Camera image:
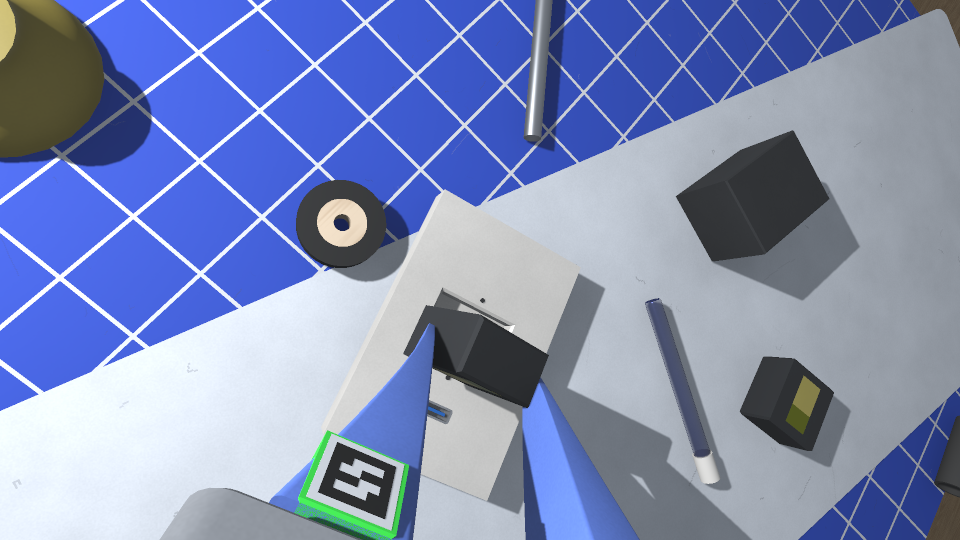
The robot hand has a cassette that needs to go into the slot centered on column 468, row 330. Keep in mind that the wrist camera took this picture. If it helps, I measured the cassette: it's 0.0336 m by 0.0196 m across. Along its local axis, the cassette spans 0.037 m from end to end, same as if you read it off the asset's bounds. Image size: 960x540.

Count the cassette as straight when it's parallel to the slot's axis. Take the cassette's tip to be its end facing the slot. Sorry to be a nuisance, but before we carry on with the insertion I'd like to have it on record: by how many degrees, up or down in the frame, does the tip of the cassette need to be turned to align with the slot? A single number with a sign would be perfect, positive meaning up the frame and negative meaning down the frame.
-5°

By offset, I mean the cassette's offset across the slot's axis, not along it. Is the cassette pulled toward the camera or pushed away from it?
pulled

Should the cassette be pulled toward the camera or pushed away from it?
pushed

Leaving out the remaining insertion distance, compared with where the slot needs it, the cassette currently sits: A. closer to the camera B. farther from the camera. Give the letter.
A

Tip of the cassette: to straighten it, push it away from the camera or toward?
Away

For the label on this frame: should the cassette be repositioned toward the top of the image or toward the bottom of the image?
Top
